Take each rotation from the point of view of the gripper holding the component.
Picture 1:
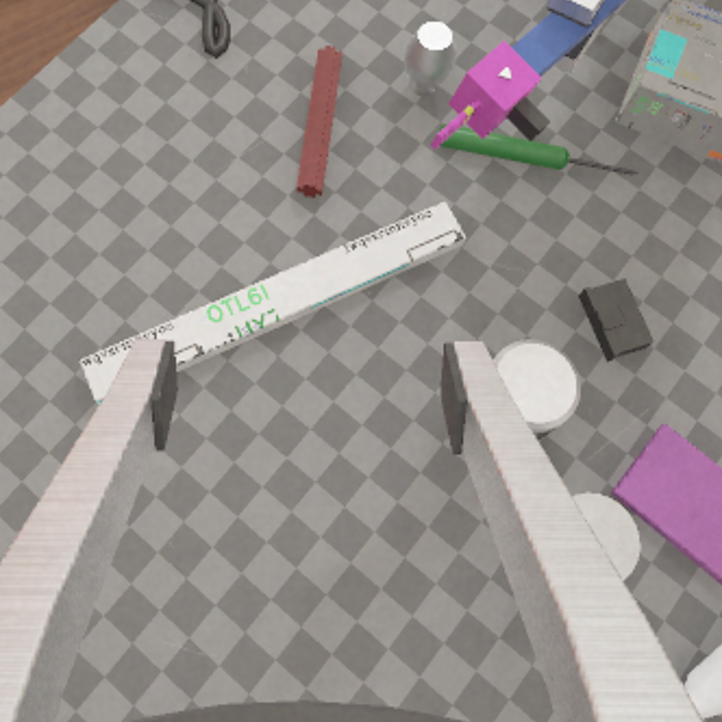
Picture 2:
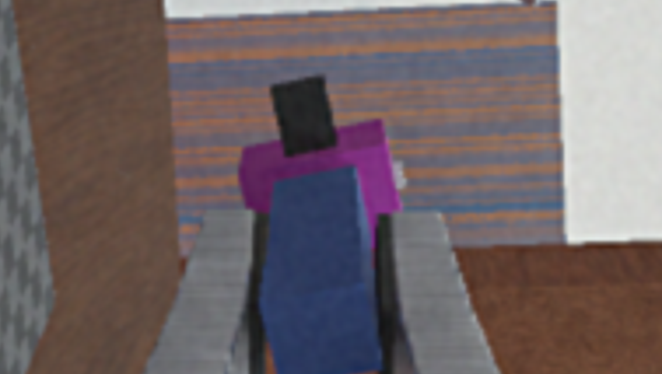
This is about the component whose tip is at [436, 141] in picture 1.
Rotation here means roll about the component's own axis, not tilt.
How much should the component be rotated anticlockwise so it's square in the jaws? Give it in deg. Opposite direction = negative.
-13
